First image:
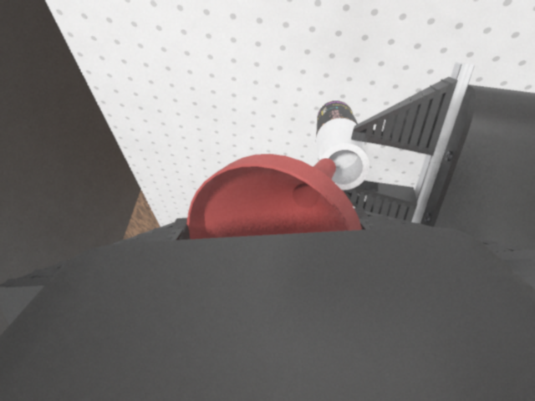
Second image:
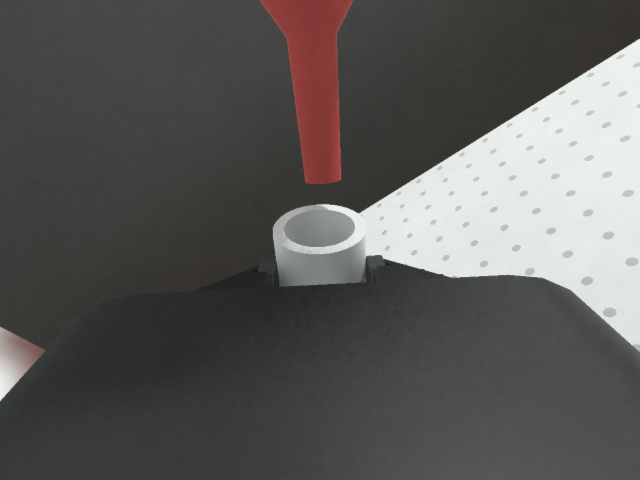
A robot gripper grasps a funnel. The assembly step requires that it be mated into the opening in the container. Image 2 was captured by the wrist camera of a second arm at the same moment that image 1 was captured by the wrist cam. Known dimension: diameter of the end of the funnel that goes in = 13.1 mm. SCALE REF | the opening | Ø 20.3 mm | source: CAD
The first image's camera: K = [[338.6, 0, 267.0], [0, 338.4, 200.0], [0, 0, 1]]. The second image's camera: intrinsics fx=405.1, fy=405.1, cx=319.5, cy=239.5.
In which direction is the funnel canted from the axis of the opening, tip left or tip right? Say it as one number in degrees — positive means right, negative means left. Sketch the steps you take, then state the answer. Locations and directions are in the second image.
Tip at (323, 180)
30 mm back along its center line: (314, 69)
If it were straight, that would be at (318, 71)
The difference has a component of 3.9 px left
At about 3.84 px/mm, that's 3.9 / 3.84 = 1.0 mm
Its tail end leans asin(1.0 / 30) = 2° that way, so its tip points right
=> 2

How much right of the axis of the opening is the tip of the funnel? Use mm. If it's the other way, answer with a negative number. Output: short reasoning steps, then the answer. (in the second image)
Tip at (323, 180), opening at (319, 226)
Gap along the axis ≈ 9.7 mm
Pushed straight in, it lands at (324, 209)
Its miss has a component of 5.8 px right
Scale that way ≈ 3.38 px/mm
Offset = 5.8 / 3.38 = 1.7 mm
=> 1.7

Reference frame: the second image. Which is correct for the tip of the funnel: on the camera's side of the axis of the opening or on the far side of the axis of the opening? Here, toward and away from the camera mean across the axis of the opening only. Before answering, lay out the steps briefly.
The second image: tip at (323, 180), opening at (319, 226)
The first image: tip at (326, 167), opening at (343, 167)
Let g be the gap along the axis, d the offset away from the second image's camera, and s the offset to the right in the second image
s ≈ 1.7 mm
In the second image it looks 13.6 mm out along the axis: 0.85 g + 0.52 d = 13.6
In the first image it looks -8.9 mm across the axis (right is positive): -0.93 d + 0.36 s = -8.9
Solving: g = 9.7 mm, d = 10.2 mm
=> far side

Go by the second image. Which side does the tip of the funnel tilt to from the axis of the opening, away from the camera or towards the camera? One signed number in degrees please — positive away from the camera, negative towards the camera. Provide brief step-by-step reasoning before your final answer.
If it were straight, the funnel would be seen about 65° from end-on
It's seen about 79° from end-on
Its tail end leans 79 - 65 = 14° away from the camera, so its tip points towards the camera
=> -14

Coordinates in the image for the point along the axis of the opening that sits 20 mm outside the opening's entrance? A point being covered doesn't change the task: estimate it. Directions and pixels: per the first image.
(346, 180)

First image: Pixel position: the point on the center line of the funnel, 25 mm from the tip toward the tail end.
(313, 184)

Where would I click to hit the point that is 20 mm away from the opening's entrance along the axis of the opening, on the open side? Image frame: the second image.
(316, 161)

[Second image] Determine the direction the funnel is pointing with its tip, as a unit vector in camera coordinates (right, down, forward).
[0.08, 0.94, 0.33]

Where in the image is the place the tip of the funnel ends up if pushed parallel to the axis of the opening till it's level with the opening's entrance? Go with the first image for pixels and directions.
(325, 161)

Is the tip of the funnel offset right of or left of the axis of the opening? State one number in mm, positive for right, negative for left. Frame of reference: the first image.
-9.2

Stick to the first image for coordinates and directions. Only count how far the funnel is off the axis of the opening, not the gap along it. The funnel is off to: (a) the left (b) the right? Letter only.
a

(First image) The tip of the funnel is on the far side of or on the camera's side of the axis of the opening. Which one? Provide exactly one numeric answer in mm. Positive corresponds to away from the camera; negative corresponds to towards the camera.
-4.6

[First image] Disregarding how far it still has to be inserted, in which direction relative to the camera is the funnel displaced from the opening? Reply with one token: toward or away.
toward
